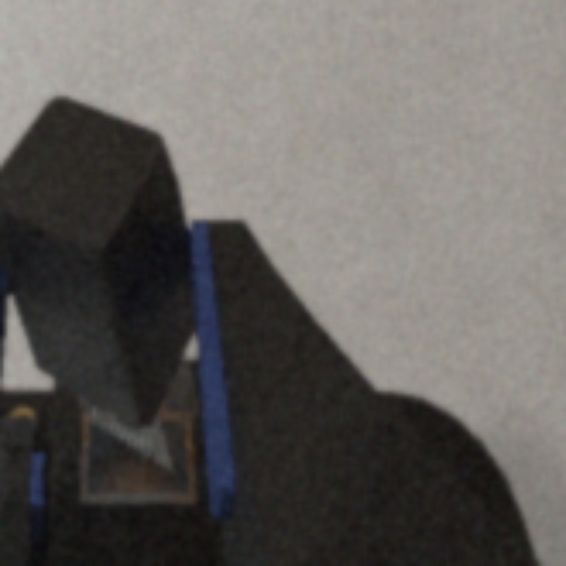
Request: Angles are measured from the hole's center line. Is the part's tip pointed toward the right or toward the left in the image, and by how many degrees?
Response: Toward the right, 9°
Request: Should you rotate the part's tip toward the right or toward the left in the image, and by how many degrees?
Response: Toward the left, 9°
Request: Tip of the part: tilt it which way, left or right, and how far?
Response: 9° to the left
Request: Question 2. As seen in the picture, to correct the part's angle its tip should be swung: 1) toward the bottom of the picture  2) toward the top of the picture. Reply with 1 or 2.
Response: 2
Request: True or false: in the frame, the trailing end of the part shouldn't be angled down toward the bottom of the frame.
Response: False
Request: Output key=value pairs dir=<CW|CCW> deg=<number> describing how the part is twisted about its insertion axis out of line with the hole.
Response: dir=CW deg=31
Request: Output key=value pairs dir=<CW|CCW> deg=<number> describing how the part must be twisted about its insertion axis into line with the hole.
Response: dir=CCW deg=31
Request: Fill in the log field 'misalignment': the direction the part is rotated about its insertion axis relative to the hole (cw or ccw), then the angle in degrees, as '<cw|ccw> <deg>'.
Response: cw 31
